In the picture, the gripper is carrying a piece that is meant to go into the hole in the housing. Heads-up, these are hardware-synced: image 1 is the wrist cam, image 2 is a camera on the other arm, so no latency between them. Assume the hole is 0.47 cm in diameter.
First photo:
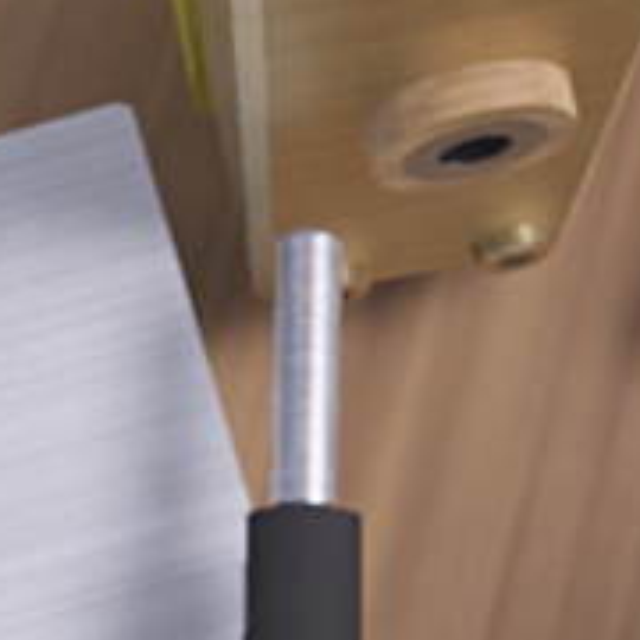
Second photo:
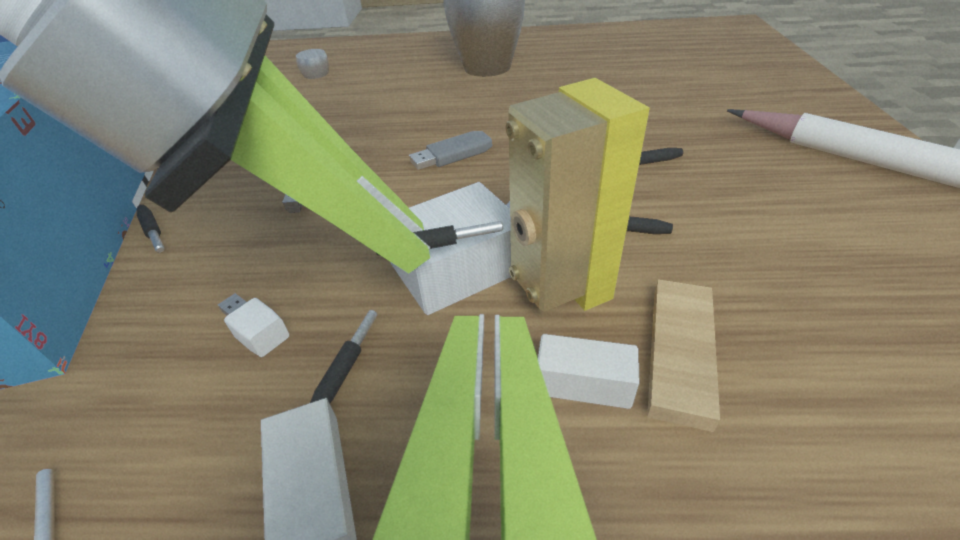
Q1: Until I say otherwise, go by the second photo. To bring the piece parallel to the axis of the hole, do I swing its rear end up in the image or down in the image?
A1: Down

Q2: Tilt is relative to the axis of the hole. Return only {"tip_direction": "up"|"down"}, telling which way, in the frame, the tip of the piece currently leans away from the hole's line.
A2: {"tip_direction": "down"}

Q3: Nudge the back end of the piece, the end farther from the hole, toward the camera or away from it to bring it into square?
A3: Toward the camera

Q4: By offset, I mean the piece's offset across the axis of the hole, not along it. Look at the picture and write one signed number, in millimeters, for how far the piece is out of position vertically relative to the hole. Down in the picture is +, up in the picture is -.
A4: -3 mm

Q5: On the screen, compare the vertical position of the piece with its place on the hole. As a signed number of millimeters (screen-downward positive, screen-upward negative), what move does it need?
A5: +3 mm

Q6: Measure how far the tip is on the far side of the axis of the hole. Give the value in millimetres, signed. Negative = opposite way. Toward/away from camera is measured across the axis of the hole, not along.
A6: +11

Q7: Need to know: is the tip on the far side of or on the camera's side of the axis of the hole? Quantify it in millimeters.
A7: Far side, 11 mm
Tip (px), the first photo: [309, 234]
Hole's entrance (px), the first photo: [475, 150]
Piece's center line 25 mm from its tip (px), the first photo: [302, 629]
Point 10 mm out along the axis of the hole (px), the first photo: [512, 305]
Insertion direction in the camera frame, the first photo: [-0.20, -0.96, 0.19]
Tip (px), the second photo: [502, 225]
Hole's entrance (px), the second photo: [519, 228]
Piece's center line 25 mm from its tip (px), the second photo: [435, 237]
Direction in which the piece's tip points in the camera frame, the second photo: [0.97, -0.19, 0.12]
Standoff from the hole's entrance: 1 mm
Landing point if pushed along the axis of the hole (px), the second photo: [505, 224]
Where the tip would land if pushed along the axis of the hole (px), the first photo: [304, 212]
